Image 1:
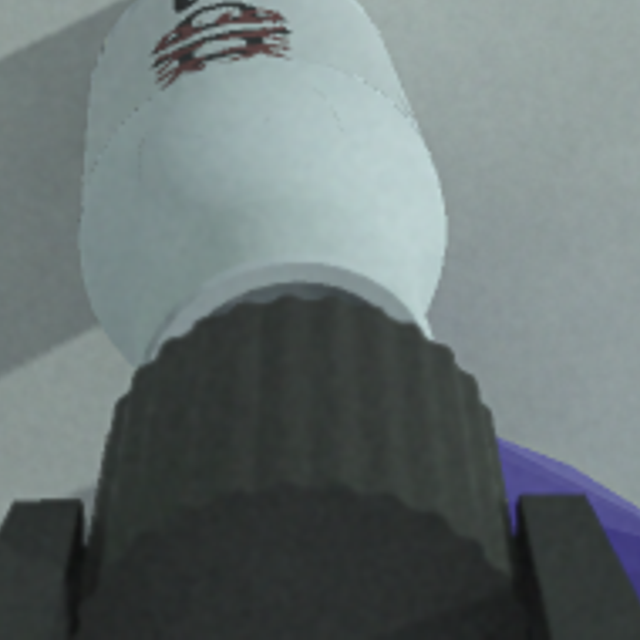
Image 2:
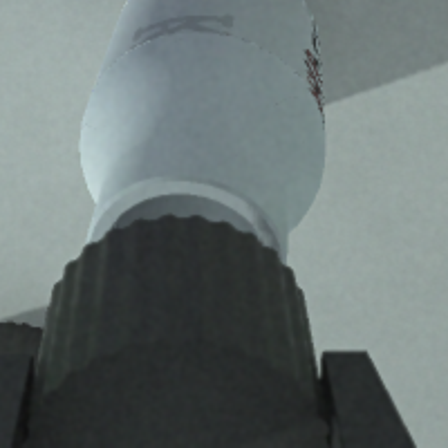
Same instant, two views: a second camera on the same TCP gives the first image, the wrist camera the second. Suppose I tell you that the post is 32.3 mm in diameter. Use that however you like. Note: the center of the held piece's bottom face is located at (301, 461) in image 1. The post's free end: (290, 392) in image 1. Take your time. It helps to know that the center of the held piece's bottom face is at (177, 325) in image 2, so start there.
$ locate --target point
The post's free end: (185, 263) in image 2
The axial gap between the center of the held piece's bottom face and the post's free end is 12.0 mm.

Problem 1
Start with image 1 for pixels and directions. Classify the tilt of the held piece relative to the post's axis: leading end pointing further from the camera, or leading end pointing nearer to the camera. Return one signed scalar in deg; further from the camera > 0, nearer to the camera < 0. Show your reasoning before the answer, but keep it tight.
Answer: Leading end at (301, 461)
10 mm back along its center line: (301, 541)
If it were straight, that would be at (314, 536)
The difference has a component of 2.9 px further from the camera
At about 9.08 px/mm, that's 2.9 / 9.08 = 0.3 mm
Its back end leans asin(0.3 / 10) = 2° that way, so its leading end points nearer to the camera
=> -2
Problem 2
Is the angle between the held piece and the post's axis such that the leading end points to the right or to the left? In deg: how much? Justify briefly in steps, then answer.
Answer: Leading end at (301, 461)
10 mm back along its center line: (301, 541)
If it were straight, that would be at (314, 536)
The difference has a component of 12.7 px to the left
At about 11.06 px/mm, that's 12.7 / 11.06 = 1.1 mm
Its back end leans asin(1.1 / 10) = 6° that way, so its leading end points to the right
=> Right, 6°
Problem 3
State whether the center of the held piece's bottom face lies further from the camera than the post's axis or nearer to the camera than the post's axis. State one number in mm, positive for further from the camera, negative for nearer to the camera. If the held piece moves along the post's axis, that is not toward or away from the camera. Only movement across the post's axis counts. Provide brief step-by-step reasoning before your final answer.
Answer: Image 1: leading end at (301, 461), post at (290, 392)
Image 2: leading end at (177, 325), post at (185, 263)
Let g be the gap along the axis, d the offset away from image 1's camera, and s the offset to the right in image 1
s ≈ 0.0 mm
In image 1 it looks 6.4 mm out along the axis: 0.6 g + 0.8 d = 6.4
In image 2 it looks 8.6 mm out along the axis: 0.66 g - 0.73 d + 0.19 s = 8.6
Solving: g = 12.0 mm, d = -1.0 mm
=> -1.0
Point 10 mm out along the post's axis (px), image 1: (300, 456)
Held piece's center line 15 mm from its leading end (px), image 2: (177, 408)
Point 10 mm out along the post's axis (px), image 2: (178, 310)
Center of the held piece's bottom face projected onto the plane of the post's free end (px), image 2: (185, 268)
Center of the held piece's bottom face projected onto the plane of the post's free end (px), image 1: (289, 384)
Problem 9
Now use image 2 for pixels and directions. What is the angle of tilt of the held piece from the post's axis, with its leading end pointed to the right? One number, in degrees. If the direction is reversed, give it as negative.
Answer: -6
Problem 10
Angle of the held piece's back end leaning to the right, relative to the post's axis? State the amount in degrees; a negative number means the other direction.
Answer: 6
